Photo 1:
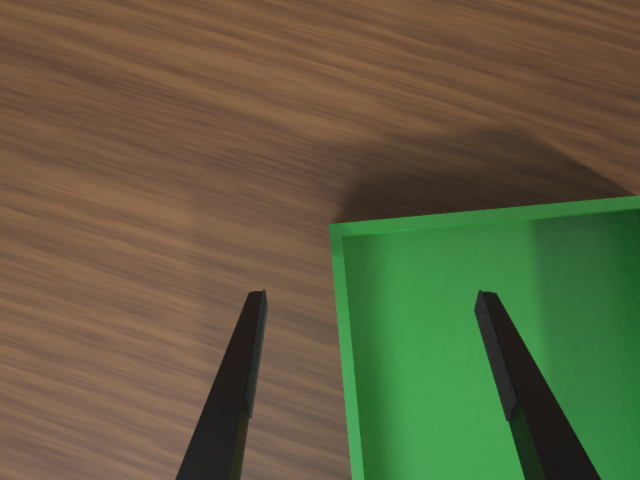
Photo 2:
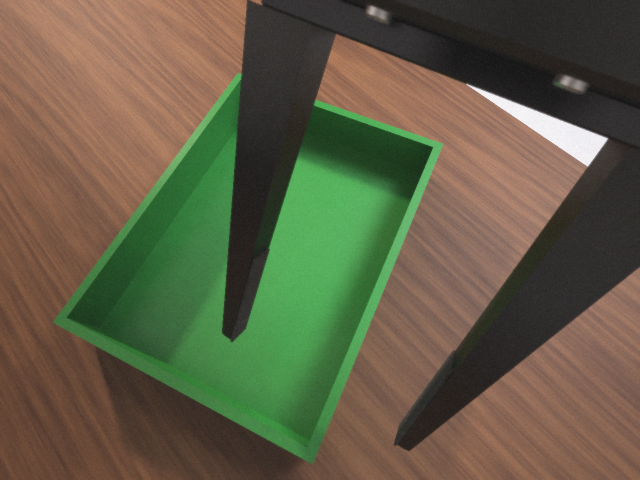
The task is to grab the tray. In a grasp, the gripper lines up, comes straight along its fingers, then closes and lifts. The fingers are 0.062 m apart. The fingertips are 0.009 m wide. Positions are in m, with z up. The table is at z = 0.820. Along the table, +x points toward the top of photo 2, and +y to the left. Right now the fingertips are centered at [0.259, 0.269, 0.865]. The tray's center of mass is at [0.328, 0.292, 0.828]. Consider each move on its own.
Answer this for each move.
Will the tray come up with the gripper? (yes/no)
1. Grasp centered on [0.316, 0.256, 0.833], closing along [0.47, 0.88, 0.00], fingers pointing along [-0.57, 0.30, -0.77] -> yes
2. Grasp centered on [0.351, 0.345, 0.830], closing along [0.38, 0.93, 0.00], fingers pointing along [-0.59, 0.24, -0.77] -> yes
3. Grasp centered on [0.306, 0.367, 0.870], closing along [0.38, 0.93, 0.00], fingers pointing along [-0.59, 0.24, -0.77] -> no
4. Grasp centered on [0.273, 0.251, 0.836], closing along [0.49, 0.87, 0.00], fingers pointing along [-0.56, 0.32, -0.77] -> yes
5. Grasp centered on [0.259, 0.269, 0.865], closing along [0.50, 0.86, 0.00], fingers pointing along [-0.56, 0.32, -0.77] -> no
